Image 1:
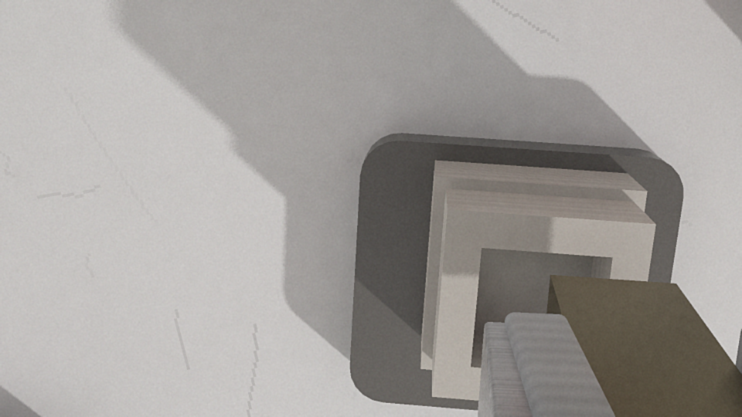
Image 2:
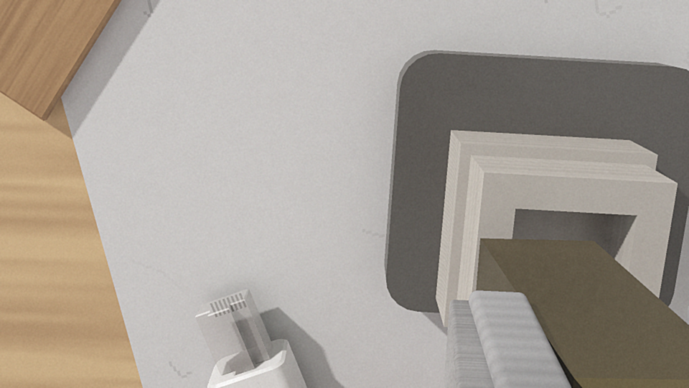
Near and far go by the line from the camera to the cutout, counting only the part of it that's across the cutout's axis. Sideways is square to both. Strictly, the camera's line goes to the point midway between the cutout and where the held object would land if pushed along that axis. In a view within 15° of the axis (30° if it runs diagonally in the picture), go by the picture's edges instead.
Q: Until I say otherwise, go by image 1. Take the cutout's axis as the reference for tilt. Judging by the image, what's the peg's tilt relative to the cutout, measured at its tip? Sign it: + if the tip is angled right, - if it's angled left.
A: 2°
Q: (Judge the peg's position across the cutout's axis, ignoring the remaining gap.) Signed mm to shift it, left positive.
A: 8.0 mm
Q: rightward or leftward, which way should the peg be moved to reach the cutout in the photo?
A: leftward
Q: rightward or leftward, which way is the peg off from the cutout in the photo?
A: rightward
